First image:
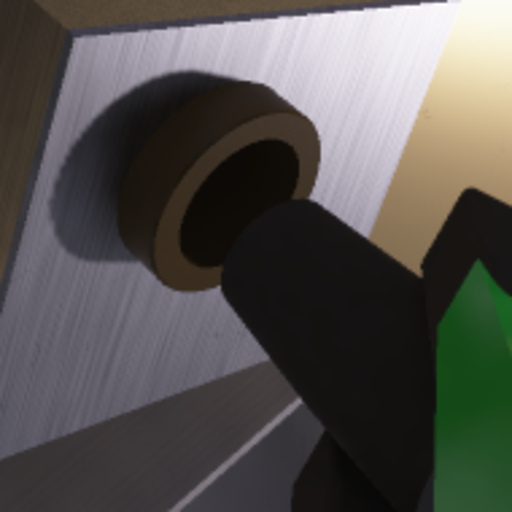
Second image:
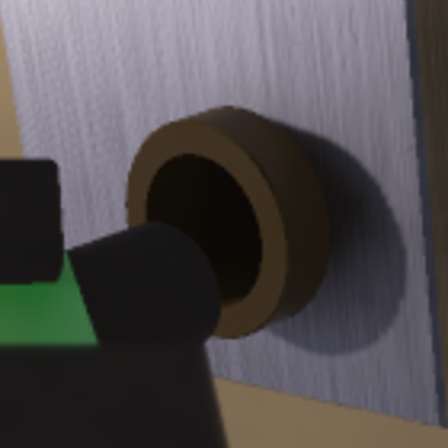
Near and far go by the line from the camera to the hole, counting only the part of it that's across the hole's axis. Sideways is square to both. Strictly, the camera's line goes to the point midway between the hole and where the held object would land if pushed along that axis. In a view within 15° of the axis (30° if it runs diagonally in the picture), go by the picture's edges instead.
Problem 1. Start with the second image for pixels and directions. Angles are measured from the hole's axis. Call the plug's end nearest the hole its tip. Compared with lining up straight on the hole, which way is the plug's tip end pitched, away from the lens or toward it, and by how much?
Away from the lens, 5°
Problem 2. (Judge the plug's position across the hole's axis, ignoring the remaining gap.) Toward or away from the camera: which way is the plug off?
Toward the camera
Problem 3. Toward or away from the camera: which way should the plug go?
Away from the camera
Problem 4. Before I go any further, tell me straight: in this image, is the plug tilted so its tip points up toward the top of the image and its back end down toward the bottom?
Yes
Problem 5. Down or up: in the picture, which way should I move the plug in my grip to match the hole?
up
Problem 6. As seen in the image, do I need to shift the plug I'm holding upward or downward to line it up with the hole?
upward
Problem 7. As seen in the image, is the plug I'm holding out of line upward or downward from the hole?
downward
